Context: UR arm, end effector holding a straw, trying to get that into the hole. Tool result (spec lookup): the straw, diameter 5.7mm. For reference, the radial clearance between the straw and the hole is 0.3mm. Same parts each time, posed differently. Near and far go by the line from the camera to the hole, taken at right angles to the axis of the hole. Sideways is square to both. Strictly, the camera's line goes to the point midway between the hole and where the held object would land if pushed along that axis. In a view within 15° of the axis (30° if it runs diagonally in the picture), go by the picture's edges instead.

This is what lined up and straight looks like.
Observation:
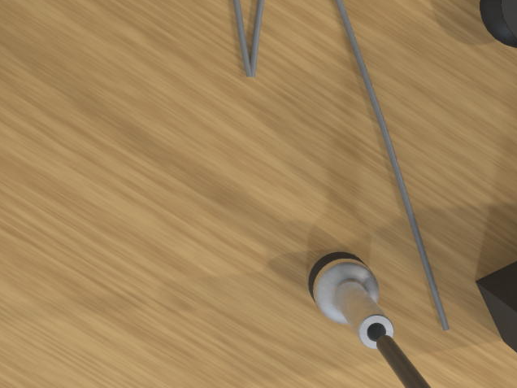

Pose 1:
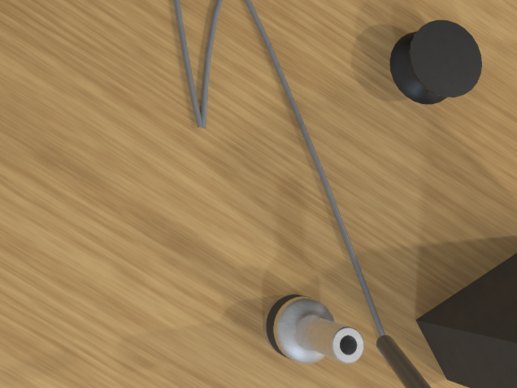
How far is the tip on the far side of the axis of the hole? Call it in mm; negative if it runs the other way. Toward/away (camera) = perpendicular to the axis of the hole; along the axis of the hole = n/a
3
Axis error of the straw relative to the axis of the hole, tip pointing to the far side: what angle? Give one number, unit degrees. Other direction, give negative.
6

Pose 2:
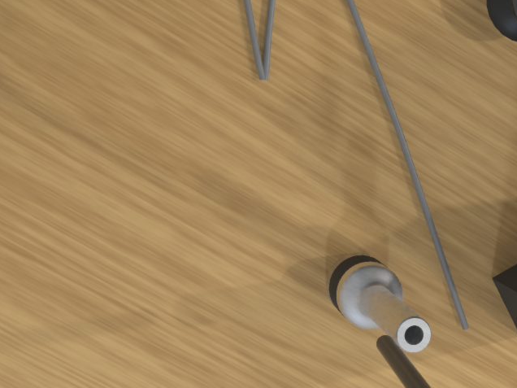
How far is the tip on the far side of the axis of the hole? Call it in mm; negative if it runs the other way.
-7
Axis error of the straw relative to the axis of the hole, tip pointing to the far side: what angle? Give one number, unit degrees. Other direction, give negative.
2

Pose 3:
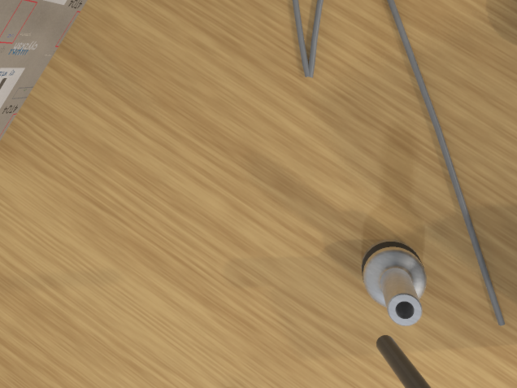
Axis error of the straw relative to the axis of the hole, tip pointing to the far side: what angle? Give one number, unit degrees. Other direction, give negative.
-5

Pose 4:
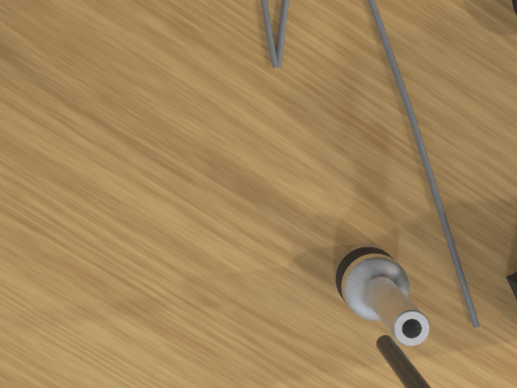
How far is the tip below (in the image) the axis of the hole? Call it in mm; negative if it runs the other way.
4
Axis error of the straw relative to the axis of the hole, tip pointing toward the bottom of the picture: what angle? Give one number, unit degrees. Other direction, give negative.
0

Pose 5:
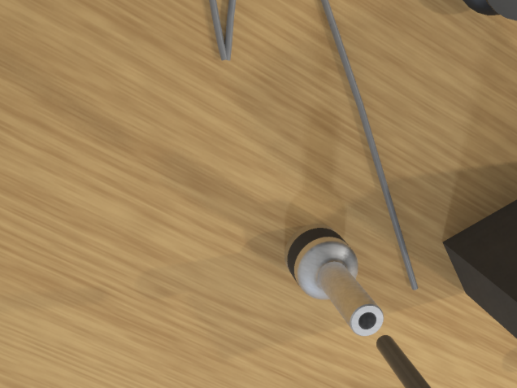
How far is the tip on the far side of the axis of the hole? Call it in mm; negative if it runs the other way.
0
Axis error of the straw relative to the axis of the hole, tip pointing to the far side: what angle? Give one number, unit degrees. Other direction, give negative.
12

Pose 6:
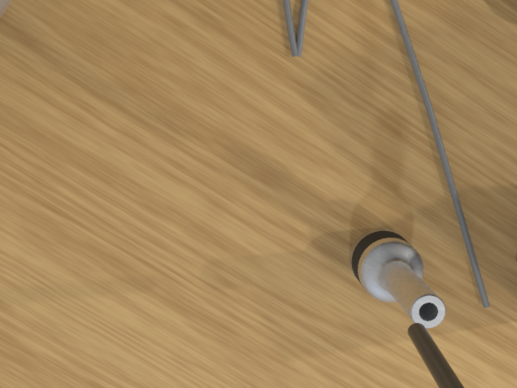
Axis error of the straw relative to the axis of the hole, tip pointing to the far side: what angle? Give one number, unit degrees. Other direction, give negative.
4

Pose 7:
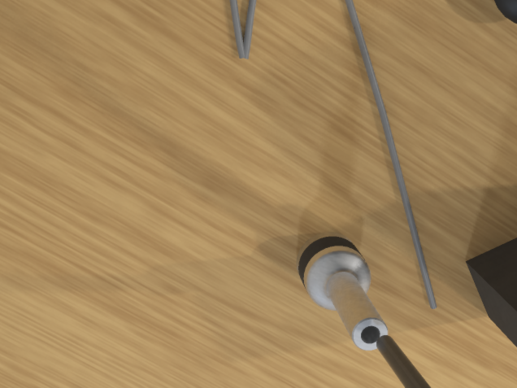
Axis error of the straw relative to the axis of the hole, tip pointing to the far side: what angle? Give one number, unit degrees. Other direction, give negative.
9
